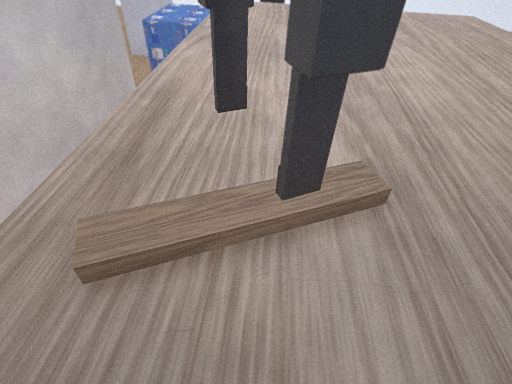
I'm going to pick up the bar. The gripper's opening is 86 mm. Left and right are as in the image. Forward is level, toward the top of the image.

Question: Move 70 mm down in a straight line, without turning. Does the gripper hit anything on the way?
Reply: Yes.
